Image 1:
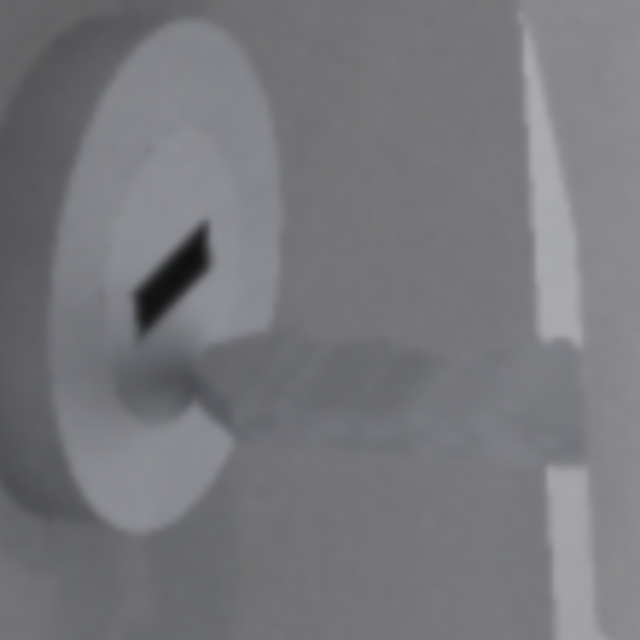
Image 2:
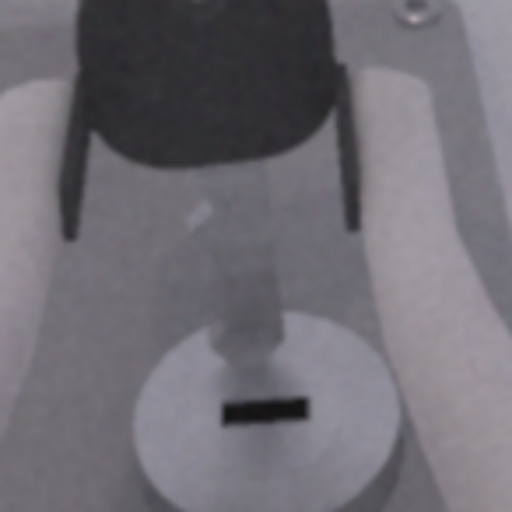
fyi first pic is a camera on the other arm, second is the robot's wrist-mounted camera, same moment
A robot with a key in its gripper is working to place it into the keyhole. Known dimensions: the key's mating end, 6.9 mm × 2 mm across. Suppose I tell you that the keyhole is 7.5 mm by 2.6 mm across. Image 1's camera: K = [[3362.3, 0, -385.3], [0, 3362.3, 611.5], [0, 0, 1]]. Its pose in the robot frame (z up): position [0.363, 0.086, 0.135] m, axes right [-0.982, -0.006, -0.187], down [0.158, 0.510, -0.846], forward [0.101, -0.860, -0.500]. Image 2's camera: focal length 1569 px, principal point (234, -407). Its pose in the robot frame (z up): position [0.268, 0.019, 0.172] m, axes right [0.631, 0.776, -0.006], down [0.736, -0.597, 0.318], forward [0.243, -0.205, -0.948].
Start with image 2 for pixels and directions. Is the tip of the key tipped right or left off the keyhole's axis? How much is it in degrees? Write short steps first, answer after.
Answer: Tip at (248, 359)
30 mm back along its center line: (210, 78)
If it were straight, that would be at (212, 65)
The difference has a component of 3.4 px left
At about 12.51 px/mm, that's 3.4 / 12.51 = 0.3 mm
Its back end leans asin(0.3 / 30) = 1° that way, so its tip points right
So: Right, 1°
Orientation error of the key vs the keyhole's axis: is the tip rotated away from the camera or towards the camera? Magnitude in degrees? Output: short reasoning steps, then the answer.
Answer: If it were straight, the key would be seen about 46° from end-on
It's seen about 43° from end-on
Its back end leans 46 - 43 = 3° towards the camera, so its tip points away from the camera
So: Away, 3°
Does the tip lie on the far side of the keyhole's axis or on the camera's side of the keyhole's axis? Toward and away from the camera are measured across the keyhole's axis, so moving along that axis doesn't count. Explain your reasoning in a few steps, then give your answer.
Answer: Image 2: tip at (248, 359), keyhole at (266, 411)
Image 1: tip at (203, 375), keyhole at (172, 278)
Let g be the gap along the axis, d the offset away from image 2's camera, and s the offset to the right in image 2
s ≈ -1.0 mm
In image 2 it looks 4.2 mm out along the axis: 0.7 g + 0.72 d = 4.2
In image 1 it looks 4.1 mm across the axis (down is positive): 0.83 d + 0.56 s = 4.1
Solving: g = 0.2 mm, d = 5.6 mm
So: Far side
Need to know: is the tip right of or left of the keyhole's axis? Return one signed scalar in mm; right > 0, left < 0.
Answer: -1.0
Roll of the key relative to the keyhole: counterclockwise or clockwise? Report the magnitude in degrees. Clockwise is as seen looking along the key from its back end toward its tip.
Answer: Counterclockwise, 3°
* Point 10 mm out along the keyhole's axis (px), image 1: (390, 301)
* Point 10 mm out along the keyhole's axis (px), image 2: (254, 316)
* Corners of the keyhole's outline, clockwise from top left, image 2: (221, 402), (310, 396), (311, 421), (221, 427)
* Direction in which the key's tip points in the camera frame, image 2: [0.10, 0.93, 0.36]
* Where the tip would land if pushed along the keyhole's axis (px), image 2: (248, 361)
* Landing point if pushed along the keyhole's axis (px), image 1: (199, 374)
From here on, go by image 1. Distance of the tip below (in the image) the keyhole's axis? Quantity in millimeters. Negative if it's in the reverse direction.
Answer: 4.0
